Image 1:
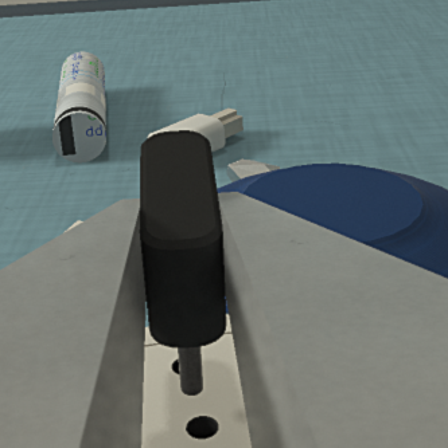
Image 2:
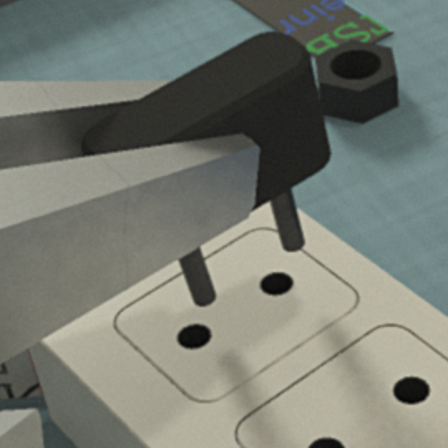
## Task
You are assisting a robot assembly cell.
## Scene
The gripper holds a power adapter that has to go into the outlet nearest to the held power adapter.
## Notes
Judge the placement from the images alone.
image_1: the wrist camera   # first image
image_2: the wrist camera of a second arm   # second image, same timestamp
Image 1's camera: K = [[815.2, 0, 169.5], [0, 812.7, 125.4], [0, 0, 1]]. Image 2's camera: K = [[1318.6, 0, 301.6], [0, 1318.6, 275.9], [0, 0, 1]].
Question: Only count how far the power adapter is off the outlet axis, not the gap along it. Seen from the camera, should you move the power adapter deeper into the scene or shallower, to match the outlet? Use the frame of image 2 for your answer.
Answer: Shallower
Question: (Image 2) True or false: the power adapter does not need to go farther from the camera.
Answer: True
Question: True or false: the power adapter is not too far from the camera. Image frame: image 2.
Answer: False
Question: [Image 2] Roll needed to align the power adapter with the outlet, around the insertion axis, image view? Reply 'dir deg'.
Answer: ccw 7
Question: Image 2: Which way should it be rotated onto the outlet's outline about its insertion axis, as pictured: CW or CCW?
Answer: CCW
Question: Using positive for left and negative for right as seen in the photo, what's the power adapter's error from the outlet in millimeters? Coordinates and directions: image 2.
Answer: -4 mm
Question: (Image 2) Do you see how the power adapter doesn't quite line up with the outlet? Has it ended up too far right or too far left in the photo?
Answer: It's ended up too far right.
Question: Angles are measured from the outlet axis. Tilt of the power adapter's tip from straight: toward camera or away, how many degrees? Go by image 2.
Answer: Away, 4°
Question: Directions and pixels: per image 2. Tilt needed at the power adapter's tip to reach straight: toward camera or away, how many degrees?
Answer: Toward, 4°
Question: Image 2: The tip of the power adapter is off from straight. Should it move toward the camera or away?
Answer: toward
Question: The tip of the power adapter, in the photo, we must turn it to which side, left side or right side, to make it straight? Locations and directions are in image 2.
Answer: left
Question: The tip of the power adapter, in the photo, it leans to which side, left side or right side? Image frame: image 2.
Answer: right
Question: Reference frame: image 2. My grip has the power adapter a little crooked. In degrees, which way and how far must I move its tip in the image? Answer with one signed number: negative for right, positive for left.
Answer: 6°
